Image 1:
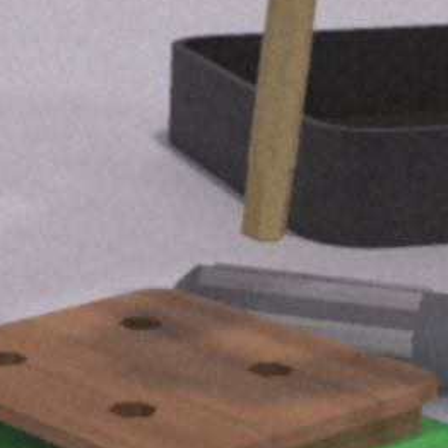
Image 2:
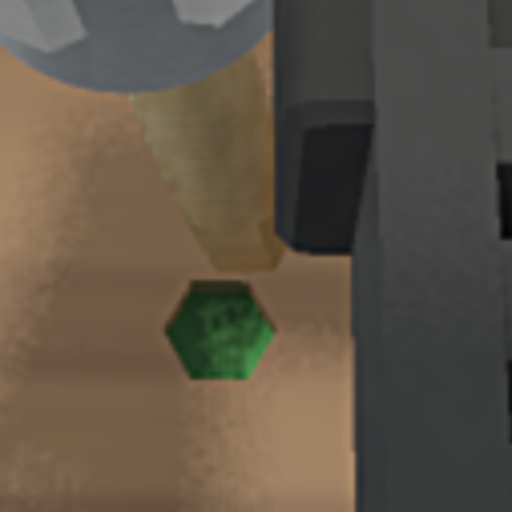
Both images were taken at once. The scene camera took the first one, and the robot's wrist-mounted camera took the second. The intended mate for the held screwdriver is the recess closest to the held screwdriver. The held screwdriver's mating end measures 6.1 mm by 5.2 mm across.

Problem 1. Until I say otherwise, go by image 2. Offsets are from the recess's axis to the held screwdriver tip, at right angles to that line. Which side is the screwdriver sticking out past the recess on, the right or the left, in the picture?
right
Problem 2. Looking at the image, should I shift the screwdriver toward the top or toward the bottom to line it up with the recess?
Shift it toward the bottom of the image.
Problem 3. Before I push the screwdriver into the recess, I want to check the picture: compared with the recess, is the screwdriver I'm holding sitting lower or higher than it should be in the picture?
higher
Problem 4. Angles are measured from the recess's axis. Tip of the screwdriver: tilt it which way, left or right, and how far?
6° to the left
